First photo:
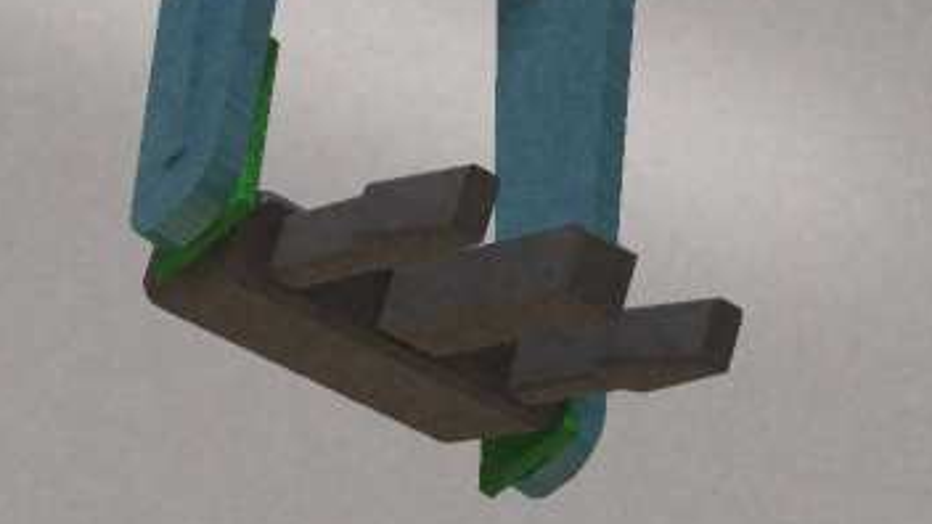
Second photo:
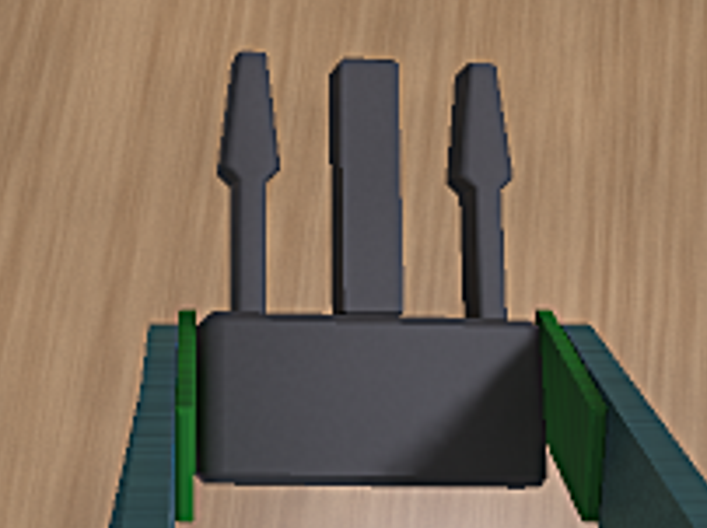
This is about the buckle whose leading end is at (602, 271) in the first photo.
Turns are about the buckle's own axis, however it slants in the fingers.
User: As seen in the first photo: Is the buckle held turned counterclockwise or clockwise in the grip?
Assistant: Counterclockwise
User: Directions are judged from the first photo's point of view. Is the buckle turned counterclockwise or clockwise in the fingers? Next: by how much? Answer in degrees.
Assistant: Counterclockwise, 8 degrees
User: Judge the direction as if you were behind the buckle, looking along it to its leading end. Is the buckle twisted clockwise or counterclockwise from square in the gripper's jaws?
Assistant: Clockwise
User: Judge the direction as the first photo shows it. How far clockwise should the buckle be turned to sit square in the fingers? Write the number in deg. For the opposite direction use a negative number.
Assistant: 8
